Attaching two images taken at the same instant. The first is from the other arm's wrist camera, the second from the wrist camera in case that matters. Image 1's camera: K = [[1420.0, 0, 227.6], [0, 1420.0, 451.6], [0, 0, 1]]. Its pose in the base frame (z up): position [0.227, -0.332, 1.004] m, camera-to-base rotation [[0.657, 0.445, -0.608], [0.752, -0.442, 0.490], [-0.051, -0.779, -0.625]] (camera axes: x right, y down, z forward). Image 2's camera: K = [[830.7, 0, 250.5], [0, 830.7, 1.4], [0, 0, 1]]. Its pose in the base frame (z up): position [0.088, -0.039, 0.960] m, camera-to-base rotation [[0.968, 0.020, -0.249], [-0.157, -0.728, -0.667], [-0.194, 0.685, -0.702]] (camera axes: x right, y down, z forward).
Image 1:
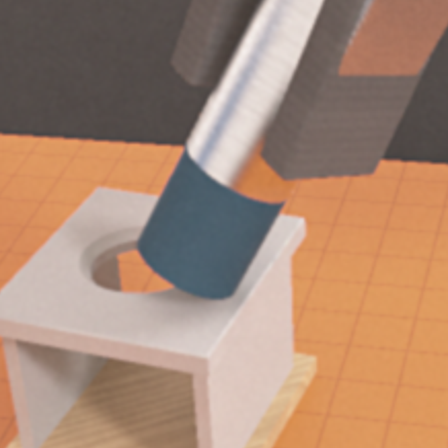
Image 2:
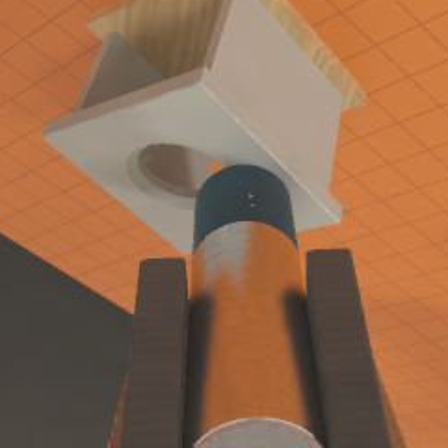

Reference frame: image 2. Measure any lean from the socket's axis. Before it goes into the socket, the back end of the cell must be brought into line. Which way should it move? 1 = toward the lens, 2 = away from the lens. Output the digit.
2
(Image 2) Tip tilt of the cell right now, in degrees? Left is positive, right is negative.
+7.3°
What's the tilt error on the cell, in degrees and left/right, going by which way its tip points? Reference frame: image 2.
7.3° left
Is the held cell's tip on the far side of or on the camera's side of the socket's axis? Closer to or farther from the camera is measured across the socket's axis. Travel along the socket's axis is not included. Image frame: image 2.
camera's side
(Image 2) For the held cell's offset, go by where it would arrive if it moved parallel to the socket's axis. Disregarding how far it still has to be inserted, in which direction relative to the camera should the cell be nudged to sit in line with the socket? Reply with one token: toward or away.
away
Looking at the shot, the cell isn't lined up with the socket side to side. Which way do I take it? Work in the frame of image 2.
Left
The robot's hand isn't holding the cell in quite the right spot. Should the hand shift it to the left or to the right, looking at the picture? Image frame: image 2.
It should shift it to the left.
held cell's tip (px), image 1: (186, 266)
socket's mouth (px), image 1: (143, 258)
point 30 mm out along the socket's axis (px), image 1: (128, 118)
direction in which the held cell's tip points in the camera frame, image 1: [-0.44, 0.73, 0.51]
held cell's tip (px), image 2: (243, 206)
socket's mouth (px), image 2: (180, 178)
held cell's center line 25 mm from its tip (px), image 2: (246, 277)
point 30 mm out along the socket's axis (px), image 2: (142, 303)
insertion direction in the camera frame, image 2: [0.19, -0.68, 0.70]
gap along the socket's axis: 5 mm
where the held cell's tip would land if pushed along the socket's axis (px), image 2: (247, 186)
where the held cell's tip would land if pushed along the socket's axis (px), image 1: (187, 289)
